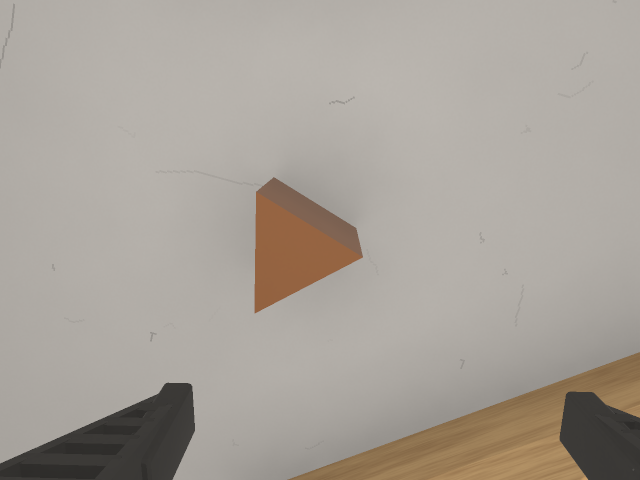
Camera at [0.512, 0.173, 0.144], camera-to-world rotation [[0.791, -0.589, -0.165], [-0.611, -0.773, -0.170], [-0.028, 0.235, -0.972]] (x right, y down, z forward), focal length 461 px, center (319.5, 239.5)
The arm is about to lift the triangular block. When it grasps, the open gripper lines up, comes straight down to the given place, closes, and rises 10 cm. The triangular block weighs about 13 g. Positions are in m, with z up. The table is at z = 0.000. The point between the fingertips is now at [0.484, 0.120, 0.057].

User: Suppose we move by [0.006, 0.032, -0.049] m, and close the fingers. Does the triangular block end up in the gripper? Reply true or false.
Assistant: true

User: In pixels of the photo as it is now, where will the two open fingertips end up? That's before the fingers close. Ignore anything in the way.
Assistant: [188, 226] and [445, 230]

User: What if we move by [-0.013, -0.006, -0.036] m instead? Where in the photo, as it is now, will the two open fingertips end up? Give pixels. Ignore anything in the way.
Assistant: [209, 373] and [473, 379]

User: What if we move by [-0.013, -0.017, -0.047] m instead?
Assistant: [241, 380] and [483, 385]

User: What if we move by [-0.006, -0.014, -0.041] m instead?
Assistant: [248, 372] and [504, 377]
